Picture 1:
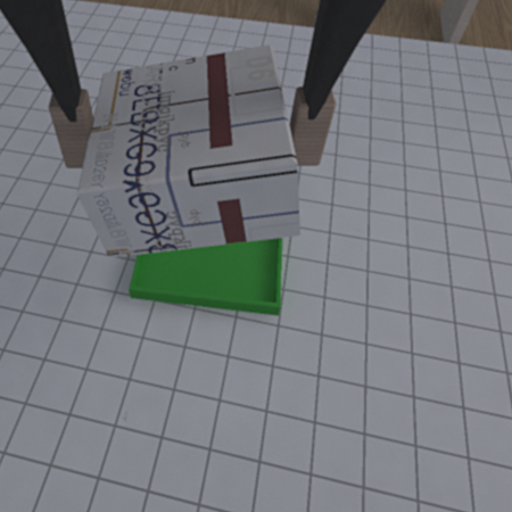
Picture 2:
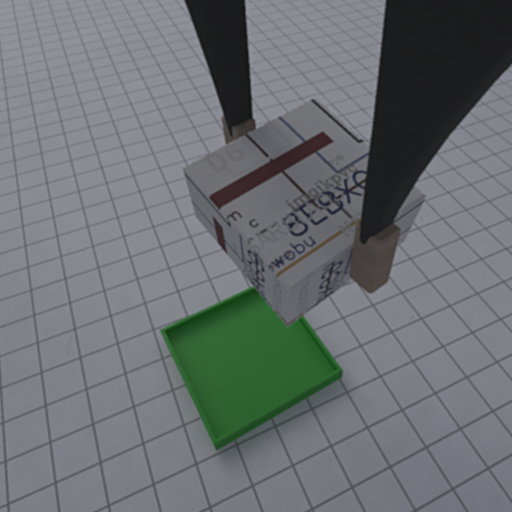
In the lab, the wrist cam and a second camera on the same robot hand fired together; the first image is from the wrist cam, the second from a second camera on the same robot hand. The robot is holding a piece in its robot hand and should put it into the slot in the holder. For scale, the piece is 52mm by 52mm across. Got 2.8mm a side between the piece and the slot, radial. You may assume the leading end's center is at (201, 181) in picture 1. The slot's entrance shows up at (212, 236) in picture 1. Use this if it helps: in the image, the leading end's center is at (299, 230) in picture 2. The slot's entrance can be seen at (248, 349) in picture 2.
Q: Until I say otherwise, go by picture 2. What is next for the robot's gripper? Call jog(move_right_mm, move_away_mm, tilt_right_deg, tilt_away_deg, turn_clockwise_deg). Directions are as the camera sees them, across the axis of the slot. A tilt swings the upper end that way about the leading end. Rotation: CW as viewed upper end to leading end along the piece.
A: jog(-25.0, -9.1, -2, 11, 8)
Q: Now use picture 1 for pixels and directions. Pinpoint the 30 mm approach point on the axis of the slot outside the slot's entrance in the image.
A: (213, 191)
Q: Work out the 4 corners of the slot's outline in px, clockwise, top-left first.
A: (158, 182), (280, 193), (276, 302), (133, 286)
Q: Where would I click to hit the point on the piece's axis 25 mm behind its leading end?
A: (185, 115)
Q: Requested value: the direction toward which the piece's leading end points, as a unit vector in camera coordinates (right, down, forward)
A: [0.19, 0.66, 0.73]
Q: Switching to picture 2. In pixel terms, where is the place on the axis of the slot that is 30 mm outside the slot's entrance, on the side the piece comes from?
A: (240, 312)
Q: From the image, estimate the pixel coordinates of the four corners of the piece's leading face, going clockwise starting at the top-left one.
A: (199, 218), (309, 154), (400, 242), (287, 324)
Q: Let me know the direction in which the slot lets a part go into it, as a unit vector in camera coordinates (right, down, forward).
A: [0.01, 0.62, 0.79]
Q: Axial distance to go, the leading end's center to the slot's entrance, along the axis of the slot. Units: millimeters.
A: 64.0 mm
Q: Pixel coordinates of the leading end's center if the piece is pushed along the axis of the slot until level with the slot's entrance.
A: (300, 325)
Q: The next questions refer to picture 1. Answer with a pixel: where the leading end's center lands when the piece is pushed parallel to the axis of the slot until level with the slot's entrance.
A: (200, 288)
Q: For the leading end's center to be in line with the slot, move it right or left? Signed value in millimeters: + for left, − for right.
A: -4.4
